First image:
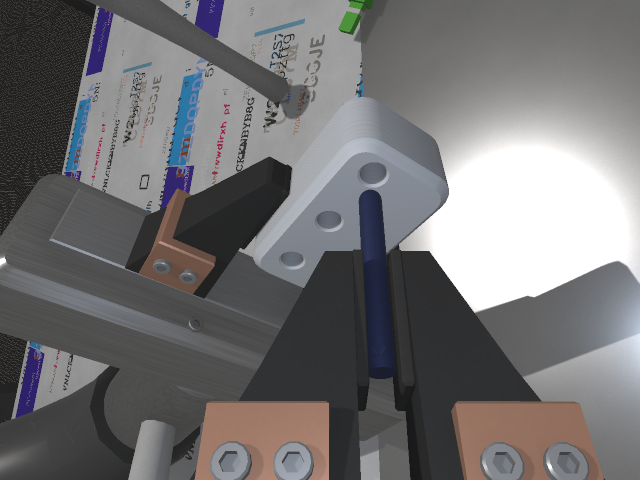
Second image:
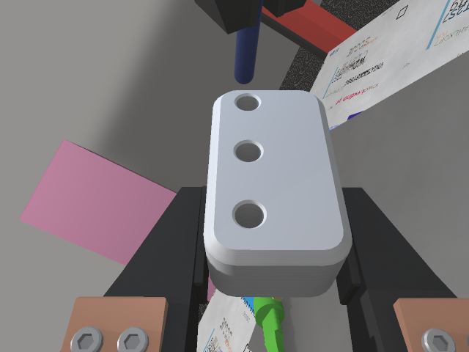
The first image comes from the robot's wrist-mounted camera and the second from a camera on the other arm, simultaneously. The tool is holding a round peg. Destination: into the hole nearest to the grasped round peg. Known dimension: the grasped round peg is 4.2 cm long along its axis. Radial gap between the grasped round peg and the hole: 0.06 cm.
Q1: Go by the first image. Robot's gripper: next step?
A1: Swing the round peg's rear end 6 degrees nearer to the camera, pivoting on its tip. Move the round peg 1.1 mm to the right and 0.6 mm further from the camera. Then slide it straight in.
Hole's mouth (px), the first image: (373, 175)
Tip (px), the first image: (369, 192)
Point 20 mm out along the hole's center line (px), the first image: (378, 236)
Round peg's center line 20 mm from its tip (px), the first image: (374, 266)
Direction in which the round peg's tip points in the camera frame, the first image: [0.01, -0.79, 0.62]
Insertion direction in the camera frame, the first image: [0.01, -0.72, 0.70]
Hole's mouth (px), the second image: (247, 101)
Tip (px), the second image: (243, 81)
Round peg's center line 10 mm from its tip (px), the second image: (246, 49)
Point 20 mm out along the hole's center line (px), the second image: (249, 34)
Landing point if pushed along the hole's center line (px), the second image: (243, 102)
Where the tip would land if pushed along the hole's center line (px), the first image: (368, 173)
